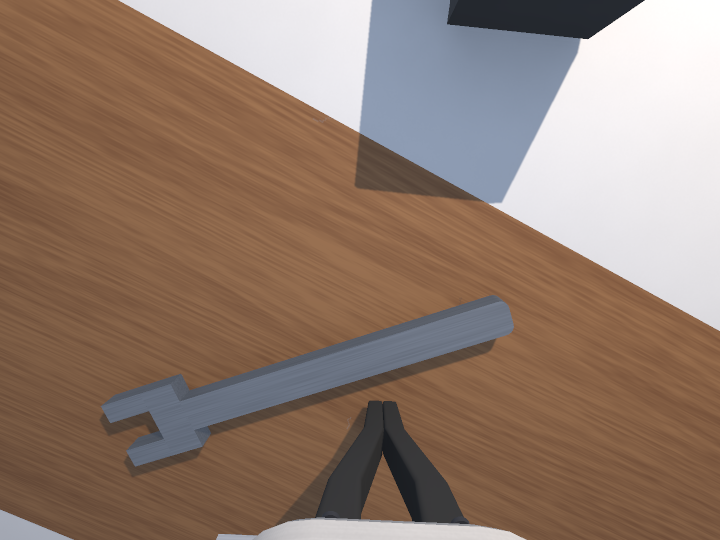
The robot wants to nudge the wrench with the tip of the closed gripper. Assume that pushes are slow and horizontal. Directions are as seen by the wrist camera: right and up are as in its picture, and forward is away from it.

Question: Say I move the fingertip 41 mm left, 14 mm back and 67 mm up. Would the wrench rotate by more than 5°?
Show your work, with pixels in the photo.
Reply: The push goes from (381, 414) to (289, 274).
In the photo, it goes mostly up.
The center of mass is at (287, 380).
The push's line passes right of the center of mass.
Pushing up, right of the center of mass, turns it counterclockwise.
Answer: Yes

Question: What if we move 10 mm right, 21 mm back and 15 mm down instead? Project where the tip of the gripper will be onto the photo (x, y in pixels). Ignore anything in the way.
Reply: (408, 471)

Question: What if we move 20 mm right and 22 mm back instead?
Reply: (434, 436)

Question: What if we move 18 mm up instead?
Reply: (381, 377)
